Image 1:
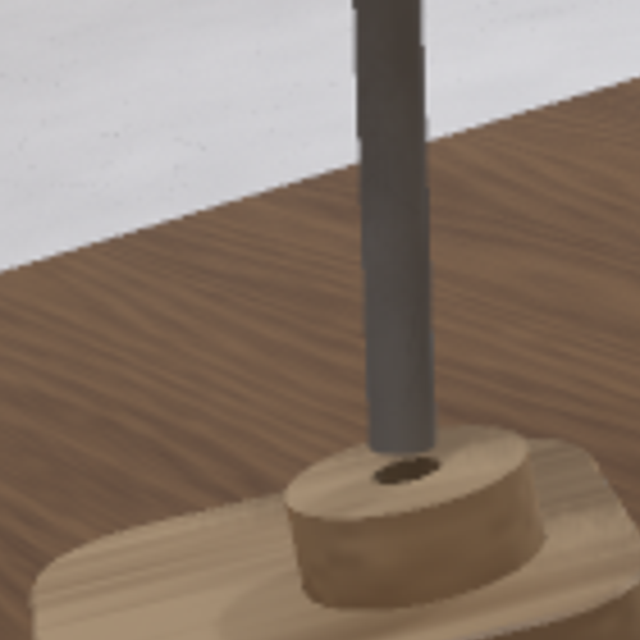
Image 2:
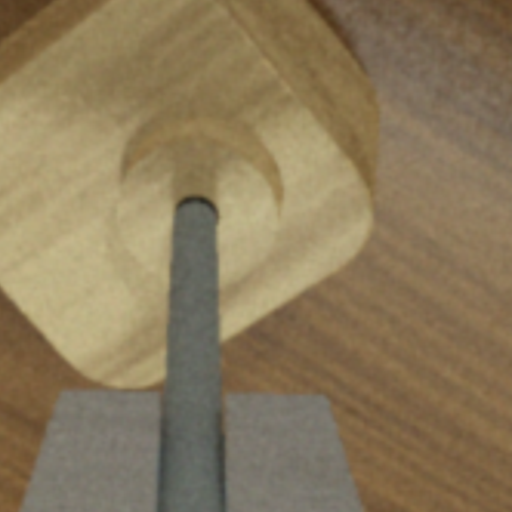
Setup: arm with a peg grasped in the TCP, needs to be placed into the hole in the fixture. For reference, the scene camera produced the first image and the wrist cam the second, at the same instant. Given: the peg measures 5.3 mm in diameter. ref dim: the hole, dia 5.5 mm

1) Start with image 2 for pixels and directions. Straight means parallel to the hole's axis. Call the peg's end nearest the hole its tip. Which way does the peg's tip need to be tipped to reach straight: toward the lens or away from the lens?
Toward the lens, by 7.2°.
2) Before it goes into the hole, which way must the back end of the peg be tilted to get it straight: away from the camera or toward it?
The back end must be tilted 7.2° away from the camera.
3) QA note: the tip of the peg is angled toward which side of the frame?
Left
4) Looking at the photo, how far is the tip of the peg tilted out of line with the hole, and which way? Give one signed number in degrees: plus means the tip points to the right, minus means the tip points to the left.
-5.3°
